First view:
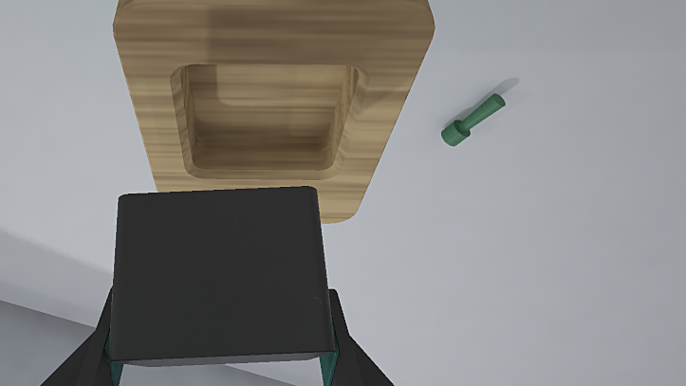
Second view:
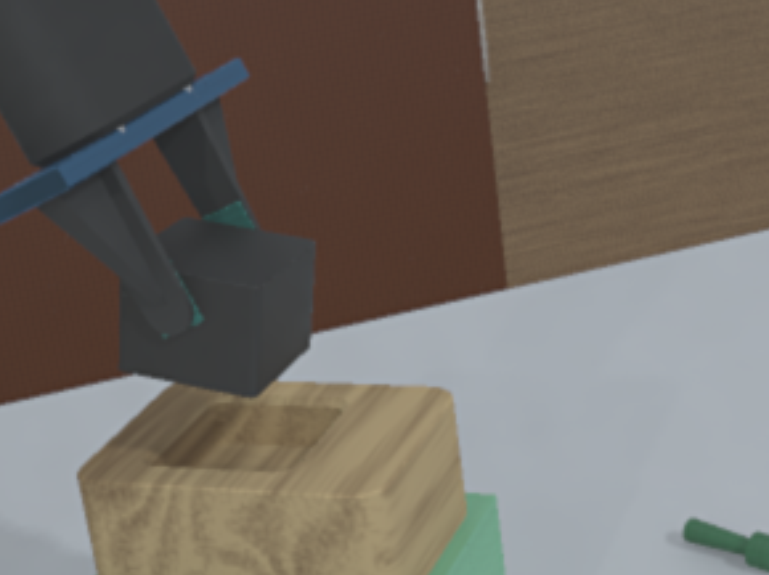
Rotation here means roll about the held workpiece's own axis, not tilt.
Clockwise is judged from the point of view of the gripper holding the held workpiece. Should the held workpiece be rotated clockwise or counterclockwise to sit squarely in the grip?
clockwise
